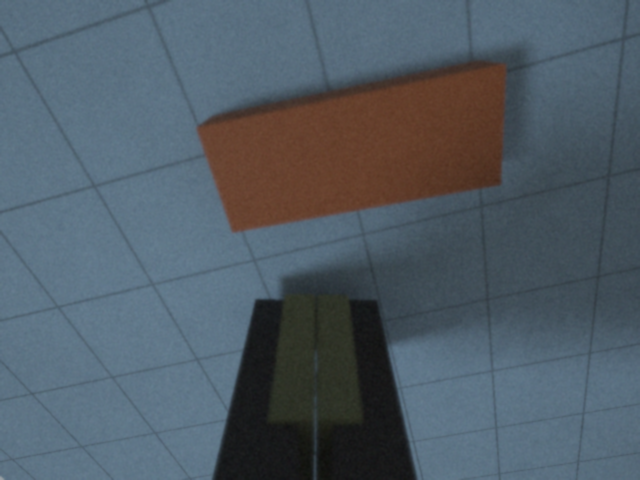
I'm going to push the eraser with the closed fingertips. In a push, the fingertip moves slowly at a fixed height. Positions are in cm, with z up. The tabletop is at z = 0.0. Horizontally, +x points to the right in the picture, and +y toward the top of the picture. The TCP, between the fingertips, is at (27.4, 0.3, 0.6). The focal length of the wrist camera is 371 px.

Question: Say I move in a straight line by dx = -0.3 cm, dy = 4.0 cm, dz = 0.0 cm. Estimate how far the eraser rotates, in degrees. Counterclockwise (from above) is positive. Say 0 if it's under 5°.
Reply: -23

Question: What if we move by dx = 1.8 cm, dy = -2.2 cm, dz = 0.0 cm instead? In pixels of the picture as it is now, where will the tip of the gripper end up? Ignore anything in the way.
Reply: (382, 395)

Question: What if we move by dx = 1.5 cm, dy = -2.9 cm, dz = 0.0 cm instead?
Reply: (370, 413)
